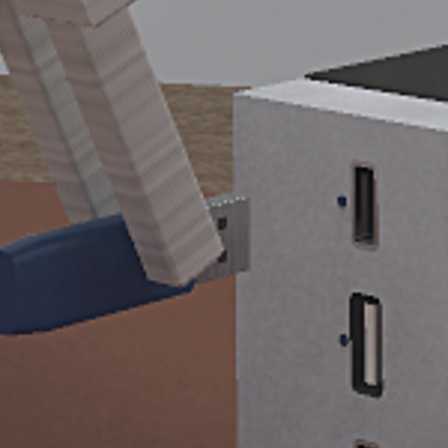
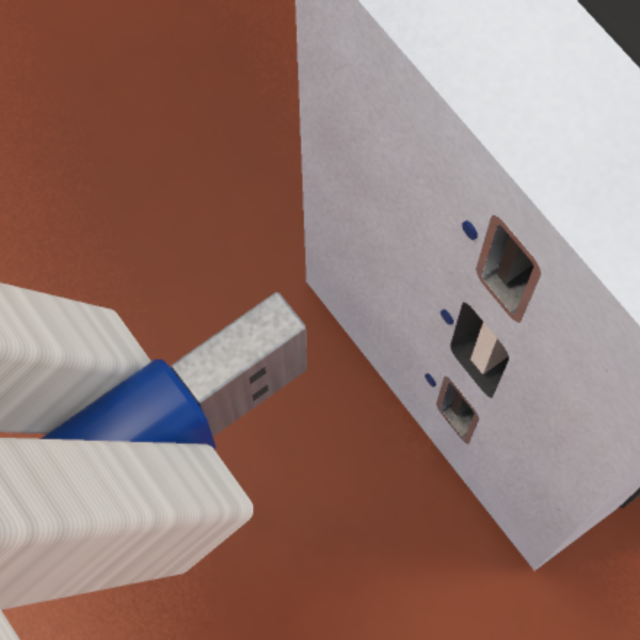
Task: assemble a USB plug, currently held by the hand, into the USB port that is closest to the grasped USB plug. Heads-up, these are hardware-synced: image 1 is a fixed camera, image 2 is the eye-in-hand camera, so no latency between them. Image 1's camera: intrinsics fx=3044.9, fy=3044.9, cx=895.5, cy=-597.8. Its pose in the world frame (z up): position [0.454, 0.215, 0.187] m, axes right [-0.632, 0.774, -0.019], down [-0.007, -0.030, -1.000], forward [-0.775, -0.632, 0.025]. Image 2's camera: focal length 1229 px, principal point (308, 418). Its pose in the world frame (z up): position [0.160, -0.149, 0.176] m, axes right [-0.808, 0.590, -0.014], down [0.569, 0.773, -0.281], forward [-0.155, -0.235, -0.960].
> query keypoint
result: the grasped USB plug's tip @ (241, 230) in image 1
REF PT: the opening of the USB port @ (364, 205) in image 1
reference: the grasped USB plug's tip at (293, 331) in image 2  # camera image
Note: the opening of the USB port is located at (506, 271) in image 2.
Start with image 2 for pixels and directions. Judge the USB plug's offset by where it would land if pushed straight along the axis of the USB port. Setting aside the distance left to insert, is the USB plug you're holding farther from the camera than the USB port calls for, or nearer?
Farther

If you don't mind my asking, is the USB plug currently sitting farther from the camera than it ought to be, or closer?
farther

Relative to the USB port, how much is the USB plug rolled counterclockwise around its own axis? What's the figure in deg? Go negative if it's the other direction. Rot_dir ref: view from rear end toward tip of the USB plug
0

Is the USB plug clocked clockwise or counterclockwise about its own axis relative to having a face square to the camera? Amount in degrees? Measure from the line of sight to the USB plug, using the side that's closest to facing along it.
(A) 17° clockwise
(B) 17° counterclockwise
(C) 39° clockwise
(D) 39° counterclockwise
B

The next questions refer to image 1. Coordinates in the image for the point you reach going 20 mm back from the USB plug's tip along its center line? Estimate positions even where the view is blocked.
(140, 256)

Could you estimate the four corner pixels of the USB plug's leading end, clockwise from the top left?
(232, 191), (250, 195), (250, 270), (232, 266)

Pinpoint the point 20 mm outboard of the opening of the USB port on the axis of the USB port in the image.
(268, 230)

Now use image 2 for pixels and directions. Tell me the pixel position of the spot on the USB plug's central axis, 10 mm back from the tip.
(207, 392)

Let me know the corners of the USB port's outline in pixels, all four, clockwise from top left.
(498, 221), (535, 264), (514, 316), (481, 277)

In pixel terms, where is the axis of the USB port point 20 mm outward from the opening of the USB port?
(336, 391)

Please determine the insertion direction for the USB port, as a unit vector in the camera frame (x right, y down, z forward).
[0.81, -0.57, 0.16]

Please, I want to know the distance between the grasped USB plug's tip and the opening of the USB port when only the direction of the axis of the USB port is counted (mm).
19

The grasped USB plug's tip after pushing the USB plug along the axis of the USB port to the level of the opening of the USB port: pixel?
(456, 219)

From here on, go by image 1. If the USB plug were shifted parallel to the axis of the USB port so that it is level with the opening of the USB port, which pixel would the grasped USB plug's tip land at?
(334, 207)
